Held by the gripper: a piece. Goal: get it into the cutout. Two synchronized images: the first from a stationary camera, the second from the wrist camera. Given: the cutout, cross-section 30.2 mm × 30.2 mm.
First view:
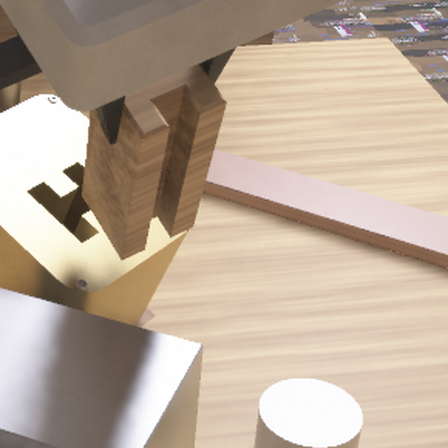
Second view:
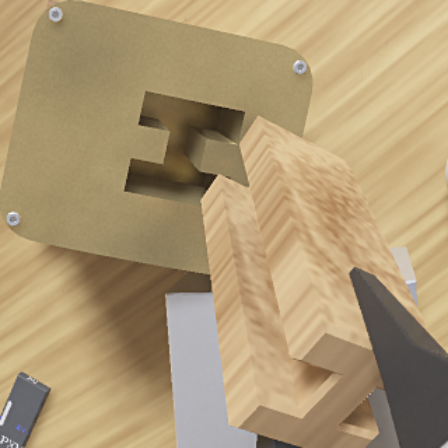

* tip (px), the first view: (137, 212)
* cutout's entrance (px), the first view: (80, 201)
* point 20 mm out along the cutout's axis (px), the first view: (95, 165)
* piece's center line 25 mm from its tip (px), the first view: (143, 178)
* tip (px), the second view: (273, 178)
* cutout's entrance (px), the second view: (184, 151)
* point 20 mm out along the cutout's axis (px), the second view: (194, 161)
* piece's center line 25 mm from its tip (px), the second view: (288, 229)
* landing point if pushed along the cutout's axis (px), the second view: (260, 169)
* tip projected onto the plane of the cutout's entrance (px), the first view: (122, 242)
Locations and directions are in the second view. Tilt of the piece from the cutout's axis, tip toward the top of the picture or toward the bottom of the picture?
up
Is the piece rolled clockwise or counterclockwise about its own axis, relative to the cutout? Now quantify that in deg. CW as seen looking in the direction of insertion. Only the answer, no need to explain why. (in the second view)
16.1° clockwise
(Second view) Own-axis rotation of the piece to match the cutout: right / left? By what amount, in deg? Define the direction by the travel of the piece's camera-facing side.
16.1° left
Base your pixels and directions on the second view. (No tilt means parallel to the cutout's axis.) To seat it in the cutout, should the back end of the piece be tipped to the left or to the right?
right
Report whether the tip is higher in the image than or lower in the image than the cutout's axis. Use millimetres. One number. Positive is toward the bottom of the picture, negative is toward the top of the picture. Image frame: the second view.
5.8
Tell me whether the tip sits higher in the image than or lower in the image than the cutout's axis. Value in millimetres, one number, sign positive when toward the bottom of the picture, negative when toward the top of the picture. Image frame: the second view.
5.8
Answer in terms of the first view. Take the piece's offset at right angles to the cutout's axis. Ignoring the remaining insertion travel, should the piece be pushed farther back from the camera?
Yes.
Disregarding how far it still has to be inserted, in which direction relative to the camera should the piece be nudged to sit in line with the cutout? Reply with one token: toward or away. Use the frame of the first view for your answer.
away
